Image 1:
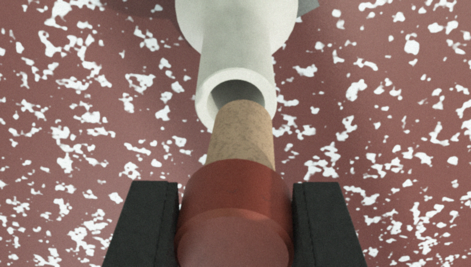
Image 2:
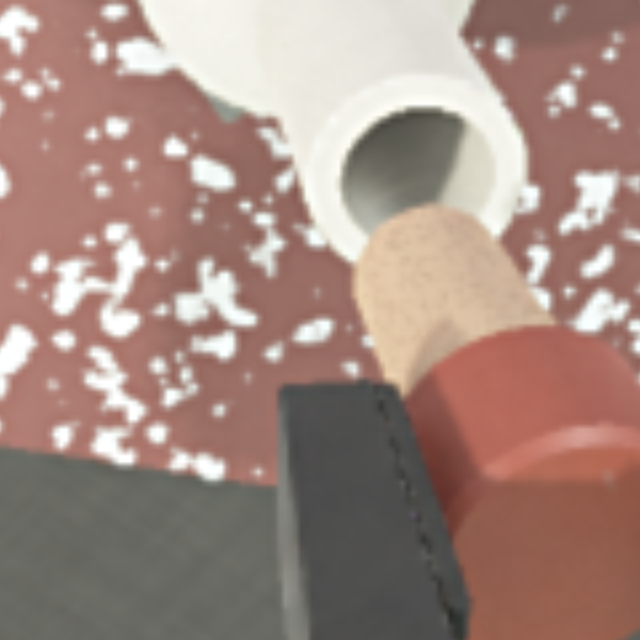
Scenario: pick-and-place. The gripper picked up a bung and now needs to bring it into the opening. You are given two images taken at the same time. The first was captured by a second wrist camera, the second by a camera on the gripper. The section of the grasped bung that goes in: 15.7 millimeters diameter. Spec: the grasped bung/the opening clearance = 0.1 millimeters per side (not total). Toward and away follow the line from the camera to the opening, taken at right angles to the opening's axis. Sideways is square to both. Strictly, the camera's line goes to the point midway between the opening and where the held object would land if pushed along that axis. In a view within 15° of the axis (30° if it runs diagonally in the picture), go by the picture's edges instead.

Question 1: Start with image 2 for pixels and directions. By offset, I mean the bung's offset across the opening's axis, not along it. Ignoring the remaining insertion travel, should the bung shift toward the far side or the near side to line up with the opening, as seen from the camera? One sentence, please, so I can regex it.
It should shift toward the near side.
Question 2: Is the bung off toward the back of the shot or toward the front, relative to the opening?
Toward the back
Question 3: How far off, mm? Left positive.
3 mm
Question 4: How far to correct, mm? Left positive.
-3 mm
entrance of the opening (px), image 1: (235, 105)
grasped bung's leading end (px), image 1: (243, 124)
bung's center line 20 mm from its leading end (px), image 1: (239, 175)
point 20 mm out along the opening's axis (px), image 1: (235, 148)
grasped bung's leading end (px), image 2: (427, 273)
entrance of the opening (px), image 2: (418, 179)
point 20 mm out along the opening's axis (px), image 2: (463, 275)
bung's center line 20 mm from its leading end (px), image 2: (488, 388)
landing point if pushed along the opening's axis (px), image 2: (398, 207)
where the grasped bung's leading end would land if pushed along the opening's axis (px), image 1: (242, 95)
